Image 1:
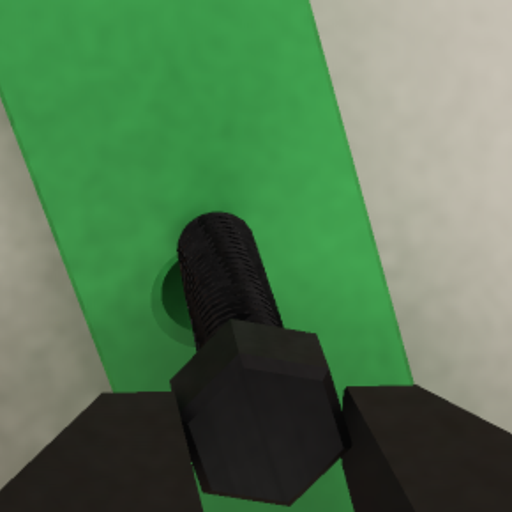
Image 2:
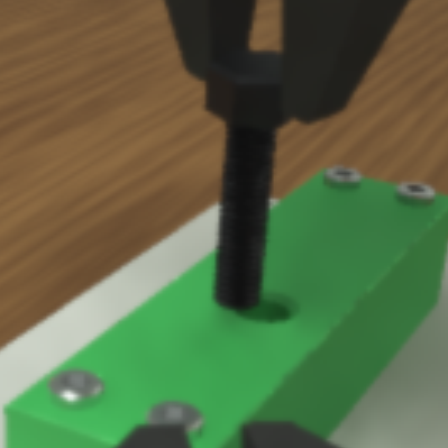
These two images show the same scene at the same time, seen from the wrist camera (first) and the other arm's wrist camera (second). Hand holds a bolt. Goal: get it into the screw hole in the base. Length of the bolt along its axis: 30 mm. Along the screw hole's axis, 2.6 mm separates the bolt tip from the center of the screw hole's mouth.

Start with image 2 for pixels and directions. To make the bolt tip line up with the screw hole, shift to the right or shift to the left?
Right
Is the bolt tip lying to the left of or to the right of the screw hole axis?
Left
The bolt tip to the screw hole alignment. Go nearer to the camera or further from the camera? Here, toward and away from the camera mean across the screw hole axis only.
Further
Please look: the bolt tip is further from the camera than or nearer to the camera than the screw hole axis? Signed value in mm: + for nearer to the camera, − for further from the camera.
4
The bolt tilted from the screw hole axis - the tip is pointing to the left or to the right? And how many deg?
0°
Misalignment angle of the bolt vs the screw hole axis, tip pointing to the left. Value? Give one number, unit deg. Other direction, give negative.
0
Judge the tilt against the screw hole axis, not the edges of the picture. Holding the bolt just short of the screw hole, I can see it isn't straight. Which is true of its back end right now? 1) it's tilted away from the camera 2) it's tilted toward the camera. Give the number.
2
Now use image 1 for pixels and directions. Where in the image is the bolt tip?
(215, 247)
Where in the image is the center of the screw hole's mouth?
(209, 296)
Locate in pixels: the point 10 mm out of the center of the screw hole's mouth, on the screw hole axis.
(230, 360)
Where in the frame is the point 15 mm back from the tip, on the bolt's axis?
(238, 331)
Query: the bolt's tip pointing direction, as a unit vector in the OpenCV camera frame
[-0.08, -0.41, 0.91]
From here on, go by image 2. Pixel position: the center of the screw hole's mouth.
(264, 306)
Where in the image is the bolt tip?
(236, 299)
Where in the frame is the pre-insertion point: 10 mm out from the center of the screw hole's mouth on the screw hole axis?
(271, 232)
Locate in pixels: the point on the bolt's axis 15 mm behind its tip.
(246, 187)
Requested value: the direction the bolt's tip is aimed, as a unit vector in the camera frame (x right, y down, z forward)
[-0.03, 0.81, 0.58]
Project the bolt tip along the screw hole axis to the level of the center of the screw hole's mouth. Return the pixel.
(234, 318)
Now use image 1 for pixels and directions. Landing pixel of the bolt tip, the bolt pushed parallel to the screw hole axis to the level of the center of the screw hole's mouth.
(210, 232)
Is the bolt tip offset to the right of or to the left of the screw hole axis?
Right
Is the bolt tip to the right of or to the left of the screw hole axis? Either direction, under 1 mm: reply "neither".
Right
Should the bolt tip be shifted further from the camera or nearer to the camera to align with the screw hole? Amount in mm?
Further, 5 mm
